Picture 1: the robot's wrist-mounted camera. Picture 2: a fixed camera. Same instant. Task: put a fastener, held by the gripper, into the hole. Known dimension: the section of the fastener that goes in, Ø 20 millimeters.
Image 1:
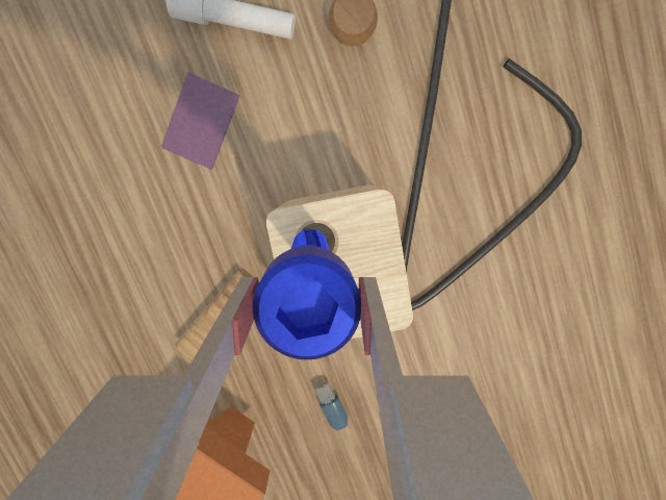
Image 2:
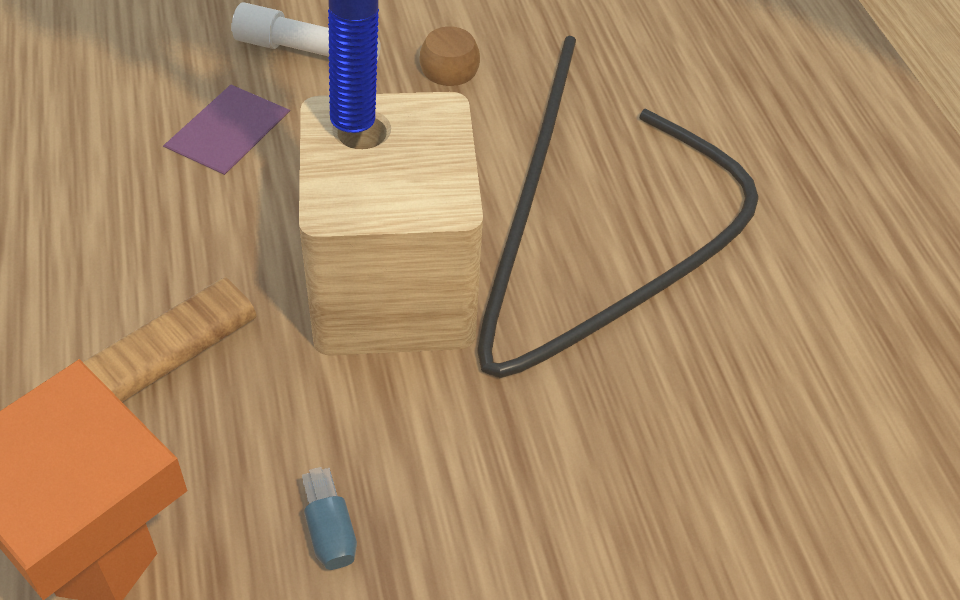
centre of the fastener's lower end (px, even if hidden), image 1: (310, 246)
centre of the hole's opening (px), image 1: (316, 241)
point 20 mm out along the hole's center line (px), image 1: (315, 248)
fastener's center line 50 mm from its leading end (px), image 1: (309, 264)
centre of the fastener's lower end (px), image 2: (352, 118)
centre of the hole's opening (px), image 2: (361, 128)
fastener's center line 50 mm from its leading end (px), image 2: (353, 21)
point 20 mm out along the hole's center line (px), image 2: (359, 93)
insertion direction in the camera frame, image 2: [-0.03, 0.64, 0.77]
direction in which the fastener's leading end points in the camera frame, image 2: [-0.08, 0.65, 0.76]
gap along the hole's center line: 7 mm
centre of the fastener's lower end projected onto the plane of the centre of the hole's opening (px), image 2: (353, 130)
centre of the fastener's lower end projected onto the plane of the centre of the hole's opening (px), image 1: (310, 244)
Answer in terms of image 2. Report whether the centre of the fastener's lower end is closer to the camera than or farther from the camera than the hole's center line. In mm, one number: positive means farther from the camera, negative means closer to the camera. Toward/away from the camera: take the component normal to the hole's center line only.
-1
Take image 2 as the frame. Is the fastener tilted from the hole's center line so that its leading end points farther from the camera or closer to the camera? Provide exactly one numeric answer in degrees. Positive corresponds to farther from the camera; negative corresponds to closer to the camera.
-1
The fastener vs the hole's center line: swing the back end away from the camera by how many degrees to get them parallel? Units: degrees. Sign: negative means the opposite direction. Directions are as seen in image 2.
-1
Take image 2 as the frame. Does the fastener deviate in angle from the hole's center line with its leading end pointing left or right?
left
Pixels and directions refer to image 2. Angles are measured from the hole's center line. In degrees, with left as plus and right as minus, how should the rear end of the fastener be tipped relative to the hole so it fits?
+3°
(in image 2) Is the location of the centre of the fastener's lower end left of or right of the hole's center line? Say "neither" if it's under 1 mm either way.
left
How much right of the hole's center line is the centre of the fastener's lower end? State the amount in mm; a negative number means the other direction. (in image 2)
-4
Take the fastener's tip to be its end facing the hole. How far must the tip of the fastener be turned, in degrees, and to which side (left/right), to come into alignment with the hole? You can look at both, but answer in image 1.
3 degrees, right
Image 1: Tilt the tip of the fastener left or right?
Right
